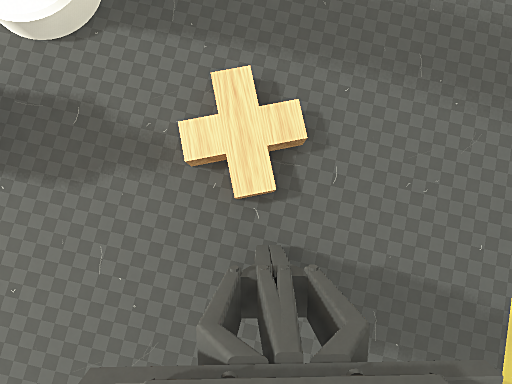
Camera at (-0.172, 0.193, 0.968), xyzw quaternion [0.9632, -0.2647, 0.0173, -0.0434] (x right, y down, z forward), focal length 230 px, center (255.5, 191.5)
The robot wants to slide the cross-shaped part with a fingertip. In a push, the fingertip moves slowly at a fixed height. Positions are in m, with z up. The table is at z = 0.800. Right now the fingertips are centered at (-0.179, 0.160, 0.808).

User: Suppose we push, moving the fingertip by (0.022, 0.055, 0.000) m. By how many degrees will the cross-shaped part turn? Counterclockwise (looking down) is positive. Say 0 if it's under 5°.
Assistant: 0

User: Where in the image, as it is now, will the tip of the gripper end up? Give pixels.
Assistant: (255, 175)
